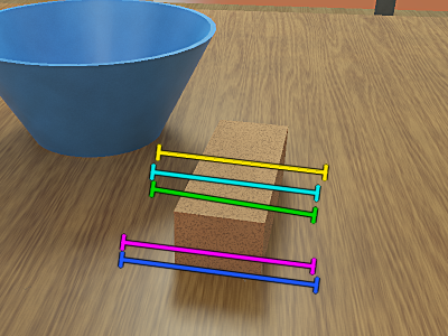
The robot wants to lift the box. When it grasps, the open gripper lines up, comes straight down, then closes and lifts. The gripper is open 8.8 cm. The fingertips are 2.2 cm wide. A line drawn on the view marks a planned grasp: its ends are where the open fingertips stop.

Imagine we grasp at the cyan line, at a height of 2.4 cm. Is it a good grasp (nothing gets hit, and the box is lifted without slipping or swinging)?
Yes.
